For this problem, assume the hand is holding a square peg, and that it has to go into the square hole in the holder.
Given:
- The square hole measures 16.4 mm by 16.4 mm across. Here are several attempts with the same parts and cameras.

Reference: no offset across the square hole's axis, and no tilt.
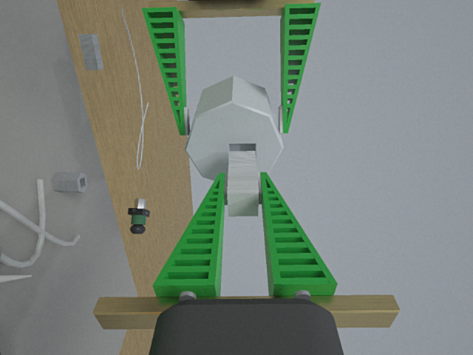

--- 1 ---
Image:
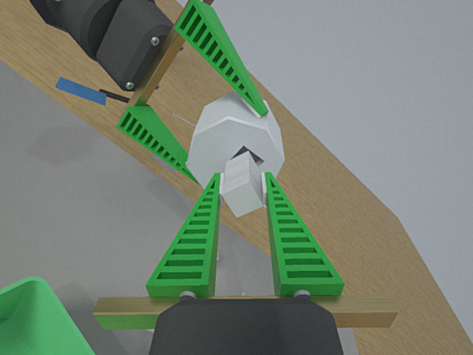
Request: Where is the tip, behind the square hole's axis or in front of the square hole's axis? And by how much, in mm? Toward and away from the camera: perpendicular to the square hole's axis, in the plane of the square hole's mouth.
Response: Behind, 2 mm
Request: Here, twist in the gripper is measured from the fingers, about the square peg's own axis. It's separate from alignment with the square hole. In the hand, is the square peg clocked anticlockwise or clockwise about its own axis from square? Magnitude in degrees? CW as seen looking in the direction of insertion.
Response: Anticlockwise, 27.1°
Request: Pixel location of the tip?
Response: [243, 166]
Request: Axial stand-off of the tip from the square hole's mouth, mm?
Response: 2 mm

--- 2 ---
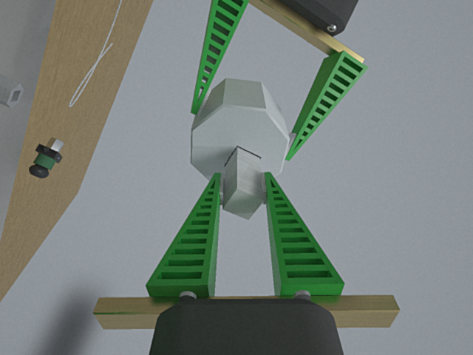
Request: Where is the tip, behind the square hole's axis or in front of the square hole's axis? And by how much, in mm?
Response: 0 mm
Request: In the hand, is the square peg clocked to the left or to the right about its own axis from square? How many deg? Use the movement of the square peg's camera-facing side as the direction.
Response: Right, 30.4°
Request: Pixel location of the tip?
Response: [242, 162]
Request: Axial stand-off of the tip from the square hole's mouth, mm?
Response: 0 mm

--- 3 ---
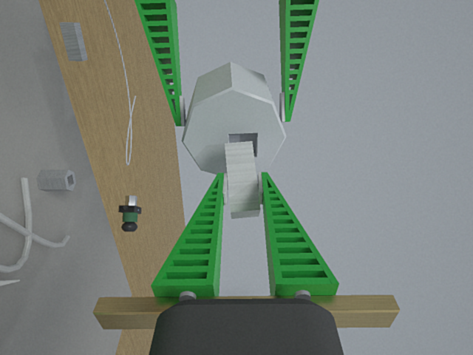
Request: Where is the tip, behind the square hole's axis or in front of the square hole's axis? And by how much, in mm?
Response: In front, 1 mm
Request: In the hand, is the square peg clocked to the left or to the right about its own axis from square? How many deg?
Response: Right, 1.1°
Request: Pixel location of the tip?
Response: [238, 148]
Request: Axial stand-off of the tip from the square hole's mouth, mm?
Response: 4 mm
